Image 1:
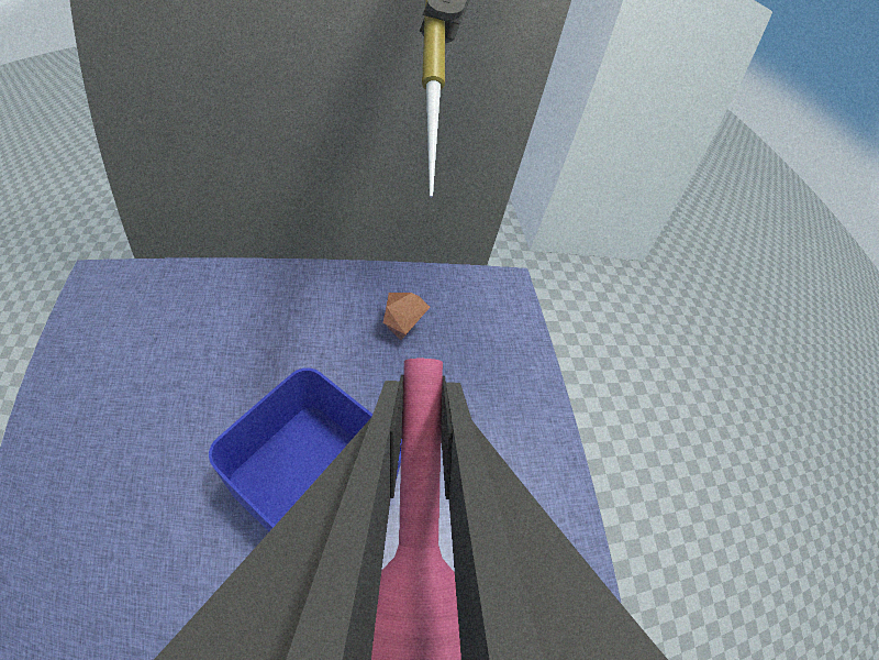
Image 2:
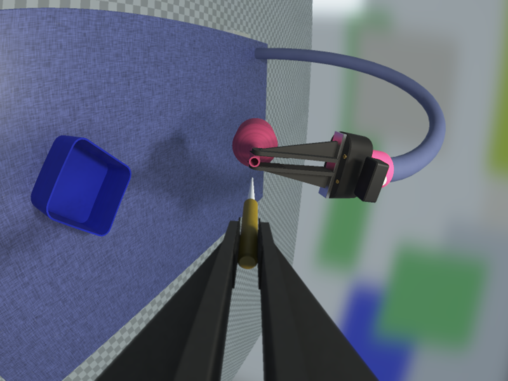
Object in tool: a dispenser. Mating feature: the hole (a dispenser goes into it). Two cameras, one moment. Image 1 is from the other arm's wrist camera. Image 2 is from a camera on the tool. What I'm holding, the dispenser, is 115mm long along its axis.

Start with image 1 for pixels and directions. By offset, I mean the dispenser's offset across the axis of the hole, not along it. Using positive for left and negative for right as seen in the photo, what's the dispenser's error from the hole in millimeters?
-1 mm

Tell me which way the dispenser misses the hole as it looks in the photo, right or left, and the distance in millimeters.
Right, 1 millimeter

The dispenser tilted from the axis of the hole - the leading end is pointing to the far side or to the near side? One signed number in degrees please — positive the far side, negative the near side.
0

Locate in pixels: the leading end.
[431, 196]

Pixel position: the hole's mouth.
[423, 361]

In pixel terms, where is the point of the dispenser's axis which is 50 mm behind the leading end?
[433, 90]

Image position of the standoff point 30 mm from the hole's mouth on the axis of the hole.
[426, 266]

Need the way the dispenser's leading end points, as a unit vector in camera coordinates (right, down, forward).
[-0.01, 0.97, -0.25]

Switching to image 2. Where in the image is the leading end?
[252, 178]

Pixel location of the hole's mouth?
[254, 161]

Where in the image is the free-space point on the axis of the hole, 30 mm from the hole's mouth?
[254, 170]

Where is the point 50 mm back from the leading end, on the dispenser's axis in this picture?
[250, 202]

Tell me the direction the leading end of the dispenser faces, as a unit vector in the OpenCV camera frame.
[0.02, -0.36, 0.93]

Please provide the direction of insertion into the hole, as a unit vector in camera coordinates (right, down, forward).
[0.02, -0.36, 0.93]

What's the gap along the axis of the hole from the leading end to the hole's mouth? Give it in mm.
57 mm

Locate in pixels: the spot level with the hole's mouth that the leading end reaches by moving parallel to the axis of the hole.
[253, 160]

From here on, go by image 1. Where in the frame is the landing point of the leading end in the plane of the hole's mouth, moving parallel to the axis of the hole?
[426, 362]

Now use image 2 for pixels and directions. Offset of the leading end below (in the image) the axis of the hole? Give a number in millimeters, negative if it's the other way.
-1

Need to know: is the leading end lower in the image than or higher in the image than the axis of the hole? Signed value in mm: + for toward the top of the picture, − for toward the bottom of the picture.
1
